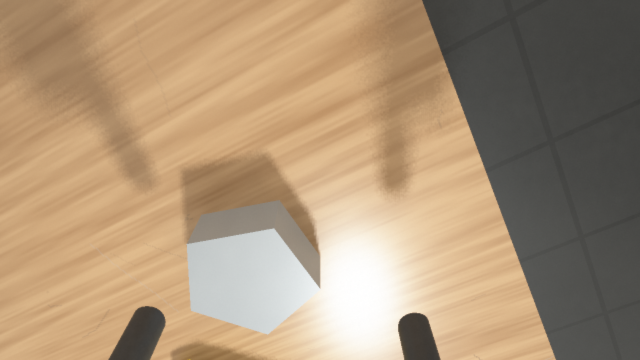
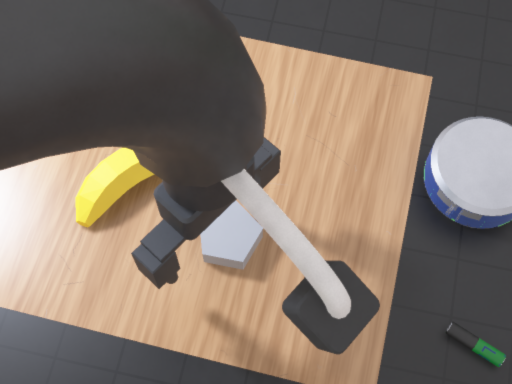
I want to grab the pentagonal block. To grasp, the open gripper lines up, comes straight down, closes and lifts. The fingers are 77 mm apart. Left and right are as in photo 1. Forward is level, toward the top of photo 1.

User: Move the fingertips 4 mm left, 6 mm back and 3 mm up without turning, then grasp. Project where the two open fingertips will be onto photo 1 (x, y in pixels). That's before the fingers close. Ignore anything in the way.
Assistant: (153, 337) and (384, 342)

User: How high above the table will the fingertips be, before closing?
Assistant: 37 mm

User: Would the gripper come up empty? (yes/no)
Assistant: yes
